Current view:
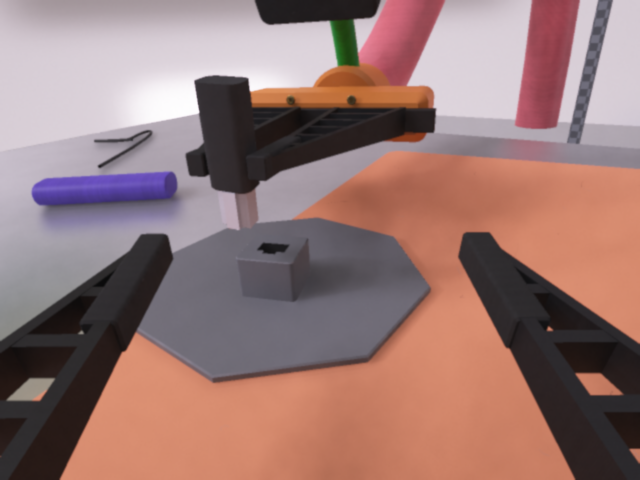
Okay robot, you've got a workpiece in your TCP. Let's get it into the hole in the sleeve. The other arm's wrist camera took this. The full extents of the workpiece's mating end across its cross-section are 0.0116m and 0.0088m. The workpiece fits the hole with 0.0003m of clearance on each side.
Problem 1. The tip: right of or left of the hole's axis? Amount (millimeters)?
11 mm left

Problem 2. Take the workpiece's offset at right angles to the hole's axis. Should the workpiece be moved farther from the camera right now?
Yes

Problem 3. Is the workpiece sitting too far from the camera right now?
No

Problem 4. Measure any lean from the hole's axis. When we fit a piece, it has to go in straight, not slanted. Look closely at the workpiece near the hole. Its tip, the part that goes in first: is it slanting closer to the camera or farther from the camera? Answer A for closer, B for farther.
B

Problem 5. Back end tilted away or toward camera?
toward
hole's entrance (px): [273, 247]
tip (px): [240, 222]
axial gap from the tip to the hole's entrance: 17 mm
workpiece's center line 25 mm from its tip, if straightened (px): [231, 156]
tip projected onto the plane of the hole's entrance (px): [246, 261]
